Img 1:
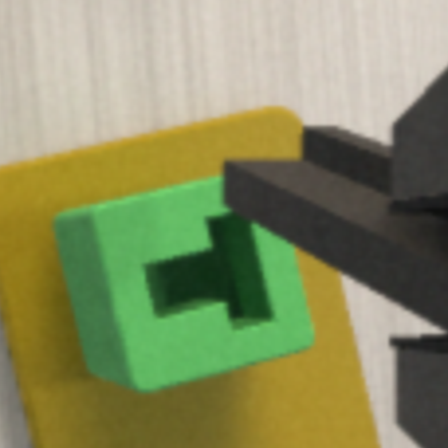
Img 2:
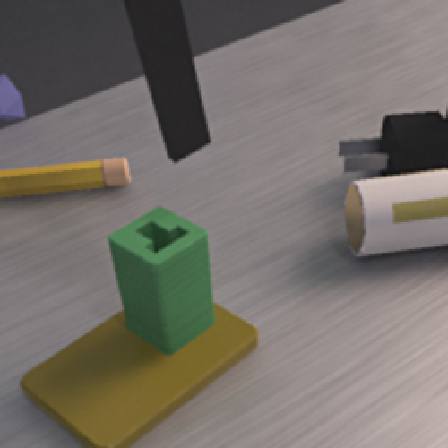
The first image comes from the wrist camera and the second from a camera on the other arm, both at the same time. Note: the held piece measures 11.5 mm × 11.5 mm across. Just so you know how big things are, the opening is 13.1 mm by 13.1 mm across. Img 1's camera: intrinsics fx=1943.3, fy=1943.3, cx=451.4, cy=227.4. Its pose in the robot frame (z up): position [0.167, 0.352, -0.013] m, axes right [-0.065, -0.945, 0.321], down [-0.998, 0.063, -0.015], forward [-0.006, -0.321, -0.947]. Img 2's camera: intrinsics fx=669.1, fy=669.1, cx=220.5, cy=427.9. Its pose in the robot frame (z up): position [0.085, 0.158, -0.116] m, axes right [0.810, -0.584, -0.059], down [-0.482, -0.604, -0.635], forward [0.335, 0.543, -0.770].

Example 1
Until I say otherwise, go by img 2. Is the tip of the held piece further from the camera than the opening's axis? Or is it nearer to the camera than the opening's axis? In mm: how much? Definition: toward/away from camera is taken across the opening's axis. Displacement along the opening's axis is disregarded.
further, 2 mm

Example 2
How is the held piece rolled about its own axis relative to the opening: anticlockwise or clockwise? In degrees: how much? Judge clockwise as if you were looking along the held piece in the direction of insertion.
clockwise, 13 deg

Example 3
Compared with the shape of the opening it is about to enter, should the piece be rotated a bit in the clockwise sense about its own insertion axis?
No

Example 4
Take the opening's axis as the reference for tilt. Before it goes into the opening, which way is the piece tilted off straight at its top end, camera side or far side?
Camera side
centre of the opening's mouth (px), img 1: [205, 279]
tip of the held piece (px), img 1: [276, 181]
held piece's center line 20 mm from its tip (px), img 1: [339, 211]
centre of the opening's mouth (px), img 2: [157, 233]
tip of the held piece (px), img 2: [182, 144]
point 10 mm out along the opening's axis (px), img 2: [152, 202]
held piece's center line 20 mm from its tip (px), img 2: [163, 72]
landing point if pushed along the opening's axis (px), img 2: [190, 225]
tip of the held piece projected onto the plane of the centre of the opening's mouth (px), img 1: [225, 189]
